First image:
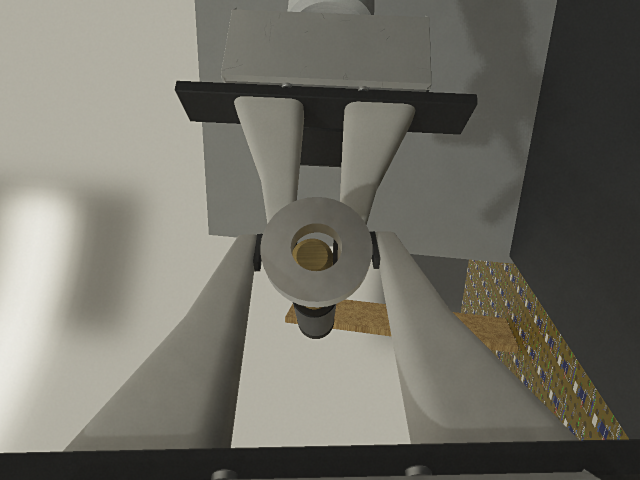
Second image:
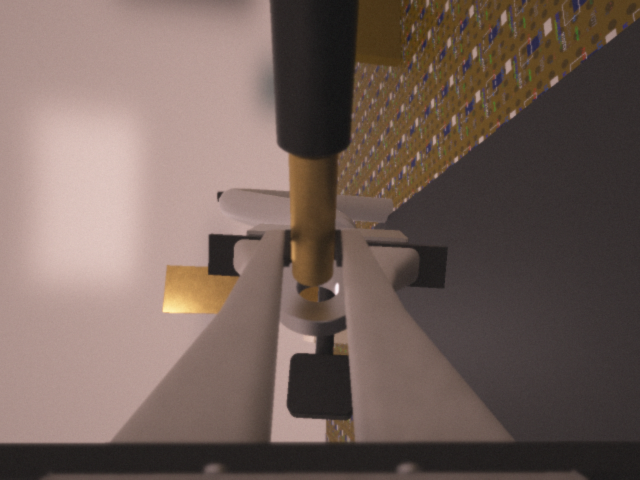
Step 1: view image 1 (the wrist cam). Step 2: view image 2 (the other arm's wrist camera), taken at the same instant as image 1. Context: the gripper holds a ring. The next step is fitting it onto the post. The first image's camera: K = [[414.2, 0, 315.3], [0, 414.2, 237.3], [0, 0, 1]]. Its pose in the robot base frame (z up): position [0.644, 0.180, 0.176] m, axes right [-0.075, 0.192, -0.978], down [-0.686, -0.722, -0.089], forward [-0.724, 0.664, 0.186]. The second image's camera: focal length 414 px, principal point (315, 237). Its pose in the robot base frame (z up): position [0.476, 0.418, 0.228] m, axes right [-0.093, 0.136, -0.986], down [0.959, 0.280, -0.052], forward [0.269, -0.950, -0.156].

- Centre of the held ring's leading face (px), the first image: (316, 254)
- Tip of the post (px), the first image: (312, 256)
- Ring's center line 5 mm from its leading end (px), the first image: (316, 249)
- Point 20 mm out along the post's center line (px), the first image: (310, 234)
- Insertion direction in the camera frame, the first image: [0.01, 0.39, 0.92]
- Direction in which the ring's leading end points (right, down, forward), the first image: [0.02, 0.38, 0.93]
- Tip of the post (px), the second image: (312, 276)
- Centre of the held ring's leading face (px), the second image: (317, 286)
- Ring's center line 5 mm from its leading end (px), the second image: (317, 295)
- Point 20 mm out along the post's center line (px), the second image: (312, 313)
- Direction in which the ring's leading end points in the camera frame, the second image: [0.01, -0.80, -0.60]
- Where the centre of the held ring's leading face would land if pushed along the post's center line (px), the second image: (317, 272)
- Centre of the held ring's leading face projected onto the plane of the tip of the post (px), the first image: (316, 262)
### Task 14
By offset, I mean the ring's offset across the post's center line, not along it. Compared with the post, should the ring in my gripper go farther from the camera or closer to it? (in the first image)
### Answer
It should go farther from the camera.
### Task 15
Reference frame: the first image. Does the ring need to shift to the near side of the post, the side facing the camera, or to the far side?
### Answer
far
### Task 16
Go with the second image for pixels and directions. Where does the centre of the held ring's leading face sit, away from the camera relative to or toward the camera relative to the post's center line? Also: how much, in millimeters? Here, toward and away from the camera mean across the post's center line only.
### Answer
2.3 mm away
